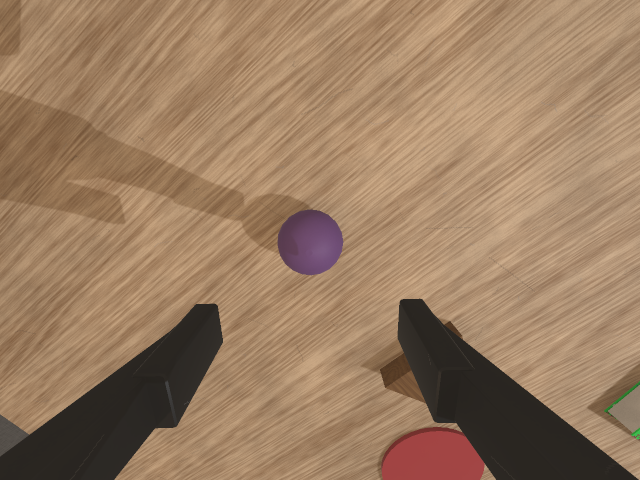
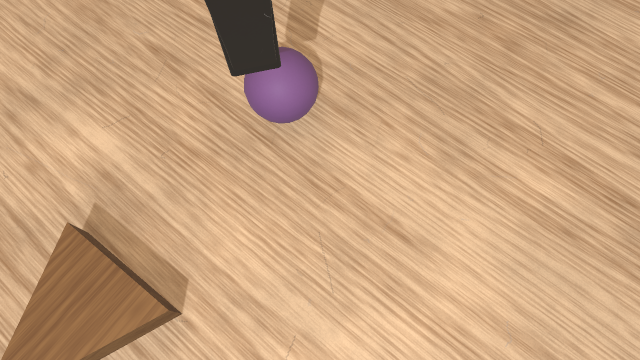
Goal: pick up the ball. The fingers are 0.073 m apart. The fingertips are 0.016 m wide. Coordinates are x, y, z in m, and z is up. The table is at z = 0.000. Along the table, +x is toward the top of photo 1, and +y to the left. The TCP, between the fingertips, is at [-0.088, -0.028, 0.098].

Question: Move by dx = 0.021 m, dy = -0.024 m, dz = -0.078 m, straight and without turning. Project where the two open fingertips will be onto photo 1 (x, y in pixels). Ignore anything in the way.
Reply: [294, 229] and [403, 226]

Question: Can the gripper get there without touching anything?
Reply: No

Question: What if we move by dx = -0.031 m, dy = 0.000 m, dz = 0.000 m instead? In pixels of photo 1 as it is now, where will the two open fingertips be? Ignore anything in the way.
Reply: [228, 384] and [392, 380]

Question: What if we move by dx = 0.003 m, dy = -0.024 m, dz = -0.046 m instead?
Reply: [291, 272] and [418, 269]

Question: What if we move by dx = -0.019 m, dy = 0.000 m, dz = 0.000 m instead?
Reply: [225, 361] and [394, 357]

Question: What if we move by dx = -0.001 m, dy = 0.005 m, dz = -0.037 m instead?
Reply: [236, 286] and [370, 283]

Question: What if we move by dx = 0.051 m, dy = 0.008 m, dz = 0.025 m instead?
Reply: [139, 211] and [411, 204]

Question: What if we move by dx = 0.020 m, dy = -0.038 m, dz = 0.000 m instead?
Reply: [312, 279] and [499, 275]

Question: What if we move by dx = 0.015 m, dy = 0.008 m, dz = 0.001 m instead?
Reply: [197, 291] and [382, 287]
